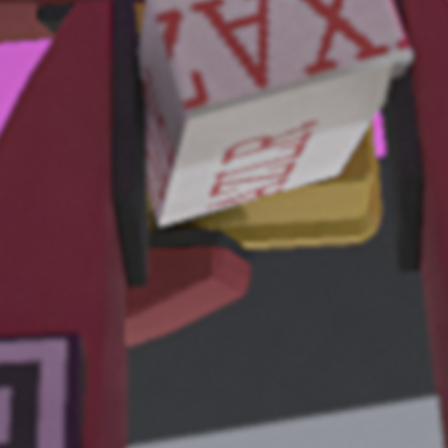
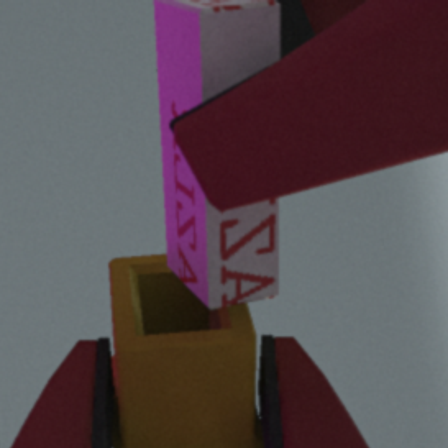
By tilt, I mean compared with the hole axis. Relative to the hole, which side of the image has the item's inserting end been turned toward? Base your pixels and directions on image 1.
Left
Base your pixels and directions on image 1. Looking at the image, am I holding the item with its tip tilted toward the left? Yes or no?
Yes
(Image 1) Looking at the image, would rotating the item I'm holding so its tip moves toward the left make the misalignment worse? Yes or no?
Yes
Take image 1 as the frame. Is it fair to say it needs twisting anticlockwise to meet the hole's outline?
No
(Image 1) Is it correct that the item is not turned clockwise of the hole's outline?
Yes
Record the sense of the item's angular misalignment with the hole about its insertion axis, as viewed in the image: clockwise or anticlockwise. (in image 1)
anticlockwise
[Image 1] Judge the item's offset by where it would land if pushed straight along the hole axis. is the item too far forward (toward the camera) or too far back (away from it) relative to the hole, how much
too far forward, 6.4 mm
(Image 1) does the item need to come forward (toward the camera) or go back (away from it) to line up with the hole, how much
back, 6.4 mm
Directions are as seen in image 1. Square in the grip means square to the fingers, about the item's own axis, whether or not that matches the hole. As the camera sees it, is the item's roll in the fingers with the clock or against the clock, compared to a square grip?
against the clock
